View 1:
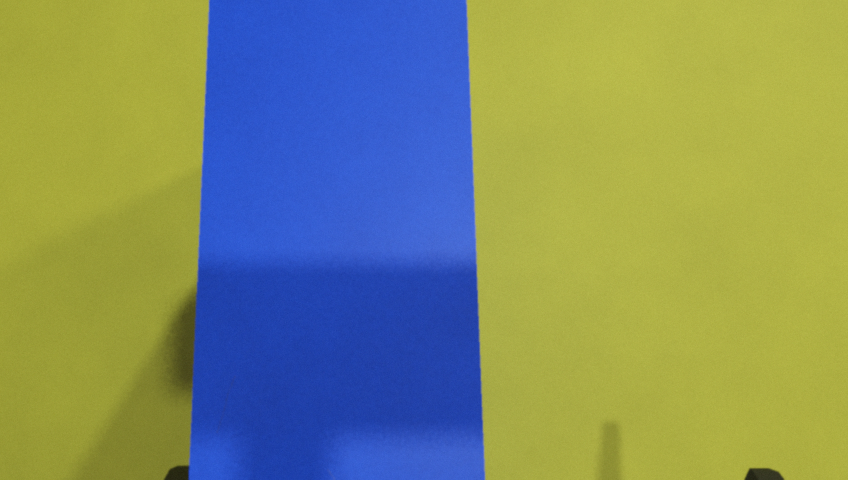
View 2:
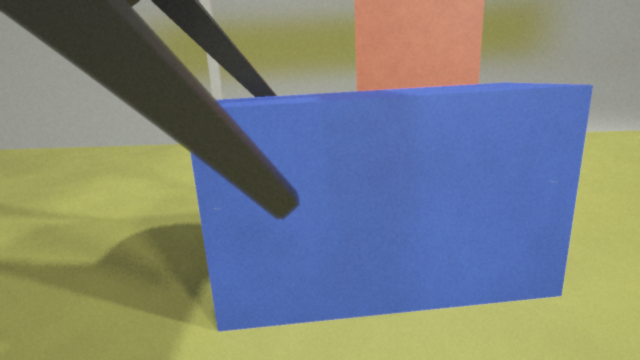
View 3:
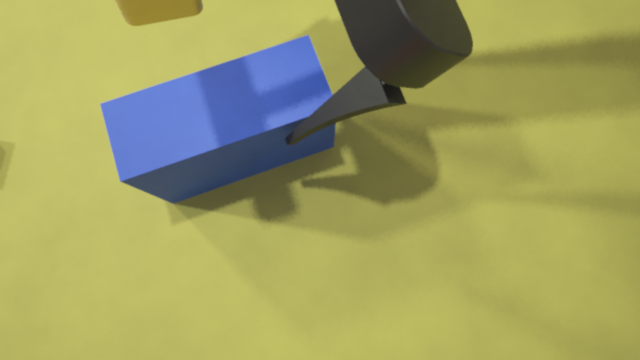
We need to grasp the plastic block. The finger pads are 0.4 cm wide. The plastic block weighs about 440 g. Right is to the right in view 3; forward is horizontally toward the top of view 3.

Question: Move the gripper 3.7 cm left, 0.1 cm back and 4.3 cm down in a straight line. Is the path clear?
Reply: No
